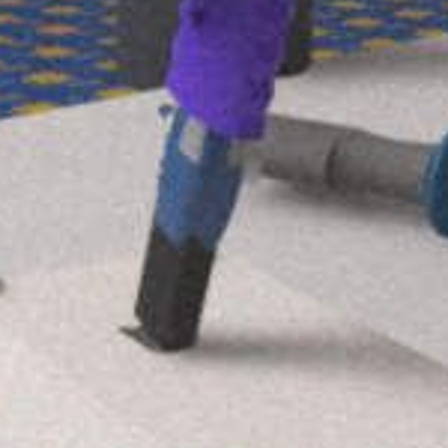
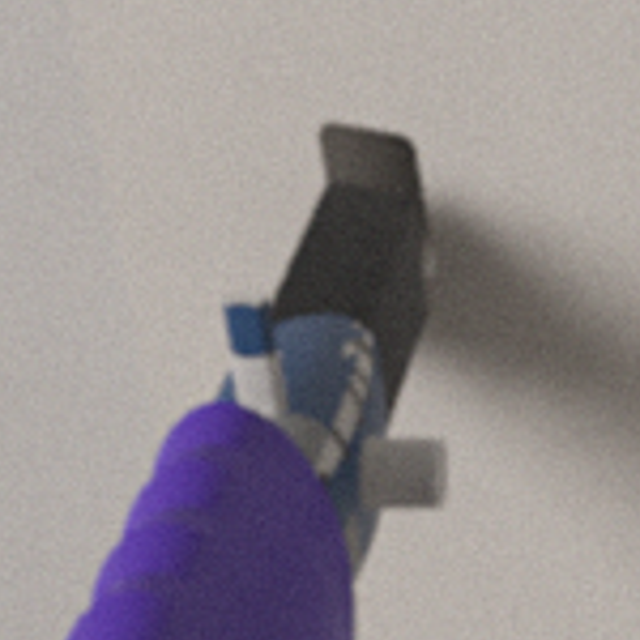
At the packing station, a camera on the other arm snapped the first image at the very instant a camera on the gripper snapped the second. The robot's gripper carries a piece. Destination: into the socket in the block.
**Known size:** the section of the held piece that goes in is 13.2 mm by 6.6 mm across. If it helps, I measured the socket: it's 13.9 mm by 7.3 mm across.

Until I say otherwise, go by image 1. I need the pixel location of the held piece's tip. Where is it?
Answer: [165, 332]
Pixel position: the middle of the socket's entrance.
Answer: [154, 338]
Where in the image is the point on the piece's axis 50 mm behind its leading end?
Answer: [228, 41]
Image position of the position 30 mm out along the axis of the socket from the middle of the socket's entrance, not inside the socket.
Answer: [160, 159]
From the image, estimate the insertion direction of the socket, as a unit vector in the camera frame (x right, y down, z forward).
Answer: [0.00, 0.94, 0.34]
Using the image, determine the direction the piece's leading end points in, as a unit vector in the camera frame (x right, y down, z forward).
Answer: [-0.15, 0.85, 0.50]
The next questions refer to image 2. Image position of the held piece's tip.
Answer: [379, 256]
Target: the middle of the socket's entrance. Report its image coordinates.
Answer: [378, 209]
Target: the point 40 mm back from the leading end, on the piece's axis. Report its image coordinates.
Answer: [253, 577]
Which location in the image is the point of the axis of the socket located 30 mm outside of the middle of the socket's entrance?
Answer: [243, 331]
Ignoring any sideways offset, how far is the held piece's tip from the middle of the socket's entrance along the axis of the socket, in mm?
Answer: 2 mm
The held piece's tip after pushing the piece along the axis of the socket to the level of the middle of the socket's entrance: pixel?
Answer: [386, 249]
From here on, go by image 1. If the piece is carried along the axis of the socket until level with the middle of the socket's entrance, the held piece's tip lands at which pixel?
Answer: [164, 344]
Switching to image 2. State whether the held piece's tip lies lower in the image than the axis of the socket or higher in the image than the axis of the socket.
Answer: Lower
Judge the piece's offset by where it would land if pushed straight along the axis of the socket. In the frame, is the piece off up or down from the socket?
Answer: down
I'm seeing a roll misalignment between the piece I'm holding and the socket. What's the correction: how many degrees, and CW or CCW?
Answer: 6° CCW
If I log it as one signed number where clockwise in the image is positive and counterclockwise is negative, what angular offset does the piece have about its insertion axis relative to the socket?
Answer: 6°
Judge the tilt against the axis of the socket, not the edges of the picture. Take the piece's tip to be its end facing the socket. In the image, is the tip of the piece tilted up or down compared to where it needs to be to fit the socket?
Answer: up
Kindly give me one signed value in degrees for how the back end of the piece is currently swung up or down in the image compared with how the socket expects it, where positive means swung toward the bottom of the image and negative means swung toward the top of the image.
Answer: +13°
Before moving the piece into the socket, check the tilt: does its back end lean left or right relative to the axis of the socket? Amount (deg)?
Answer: Right, 4°
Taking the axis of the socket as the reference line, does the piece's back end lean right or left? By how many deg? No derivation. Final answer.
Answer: Right, 4°
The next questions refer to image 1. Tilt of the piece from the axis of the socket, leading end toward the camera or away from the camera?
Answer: Away
